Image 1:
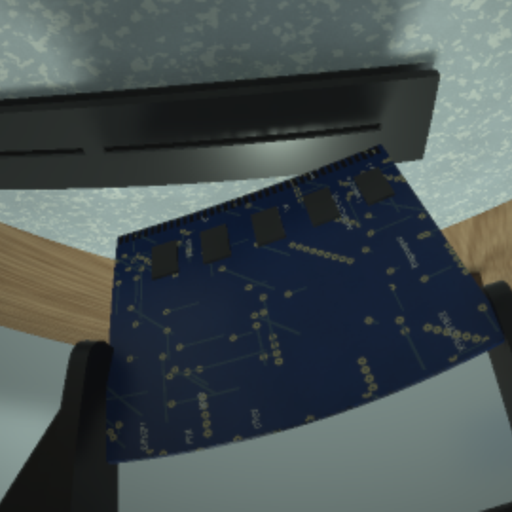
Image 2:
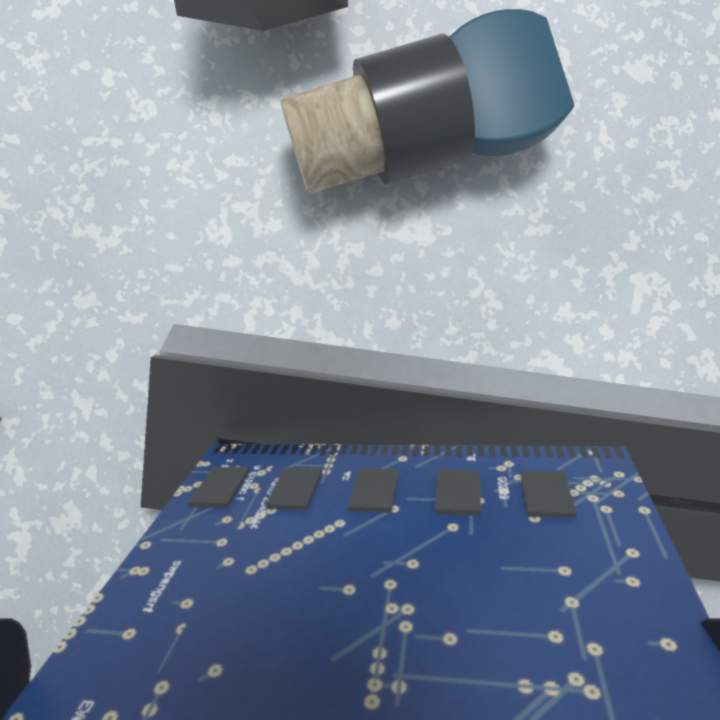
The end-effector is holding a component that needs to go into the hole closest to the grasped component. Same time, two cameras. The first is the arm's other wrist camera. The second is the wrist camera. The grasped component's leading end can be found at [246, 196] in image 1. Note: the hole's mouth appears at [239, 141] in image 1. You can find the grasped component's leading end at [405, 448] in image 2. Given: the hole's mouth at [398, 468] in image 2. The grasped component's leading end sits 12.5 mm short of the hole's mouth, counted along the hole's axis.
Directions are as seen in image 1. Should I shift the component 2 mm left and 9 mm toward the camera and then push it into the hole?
No. Swing the component's back end 6° left and 14° away from the camera, pivoting on its leading end. Roll it 12° clockwise, as seen from its back end. Then make that move, and slide it straight in.
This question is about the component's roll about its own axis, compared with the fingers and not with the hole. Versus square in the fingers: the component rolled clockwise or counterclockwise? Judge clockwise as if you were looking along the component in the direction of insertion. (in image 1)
counterclockwise
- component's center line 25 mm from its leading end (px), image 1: [261, 261]
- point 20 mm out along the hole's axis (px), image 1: [240, 198]
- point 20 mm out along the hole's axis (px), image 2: [405, 508]
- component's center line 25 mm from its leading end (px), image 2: [390, 533]
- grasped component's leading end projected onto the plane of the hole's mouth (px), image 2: [401, 428]
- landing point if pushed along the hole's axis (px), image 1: [245, 161]
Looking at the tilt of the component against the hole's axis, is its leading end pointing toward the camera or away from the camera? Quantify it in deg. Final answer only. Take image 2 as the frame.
10° toward
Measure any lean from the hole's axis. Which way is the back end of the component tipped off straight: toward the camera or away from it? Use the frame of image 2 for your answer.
The back end is tipped away from the camera.
